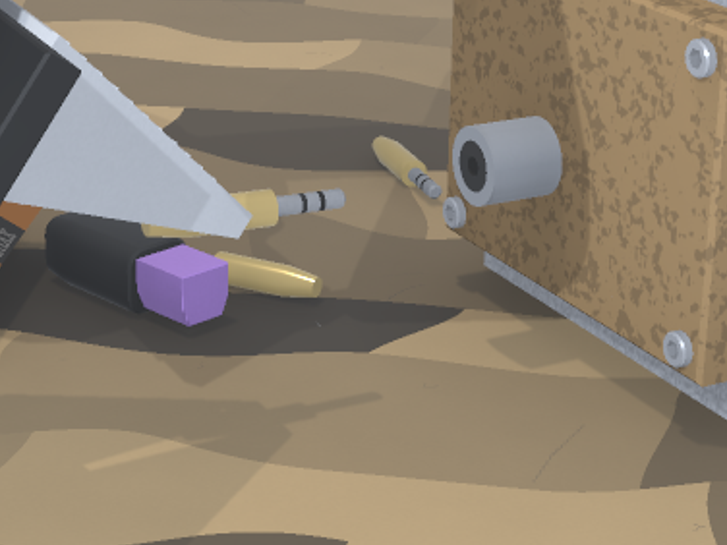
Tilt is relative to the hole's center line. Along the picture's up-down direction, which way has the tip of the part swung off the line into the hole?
Downward
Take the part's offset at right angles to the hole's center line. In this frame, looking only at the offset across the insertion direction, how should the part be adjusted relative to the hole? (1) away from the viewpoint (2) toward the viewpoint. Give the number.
1
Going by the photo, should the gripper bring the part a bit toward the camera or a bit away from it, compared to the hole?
A bit away from the camera, 4.5 mm.
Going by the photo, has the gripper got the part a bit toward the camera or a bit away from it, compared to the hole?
A bit toward the camera, 4.5 mm.
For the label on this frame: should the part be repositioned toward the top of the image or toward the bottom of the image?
Top
